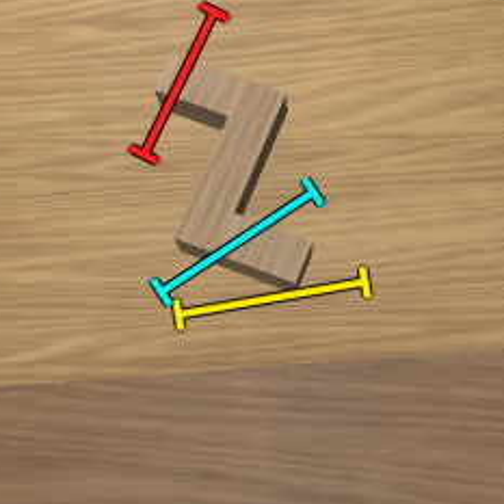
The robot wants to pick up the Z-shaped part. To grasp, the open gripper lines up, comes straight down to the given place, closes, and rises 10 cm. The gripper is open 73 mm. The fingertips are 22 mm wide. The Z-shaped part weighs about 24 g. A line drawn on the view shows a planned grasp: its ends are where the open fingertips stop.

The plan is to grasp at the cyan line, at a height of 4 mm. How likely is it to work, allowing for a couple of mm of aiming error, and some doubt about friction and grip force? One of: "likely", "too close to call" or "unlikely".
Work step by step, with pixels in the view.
Open fingertips: (161, 292) and (313, 192)
Way in: clear.
The fingers overlap it by 12 mm from their tips.
Width at the pads: 29 mm
Once gripped, the pads press on it about 20° from head-on.
Weight: about 24 g
Center of mass: (233, 172), 29 mm horizontally from the middle of where it's gripped
The pads can hold that.
Answer: likely
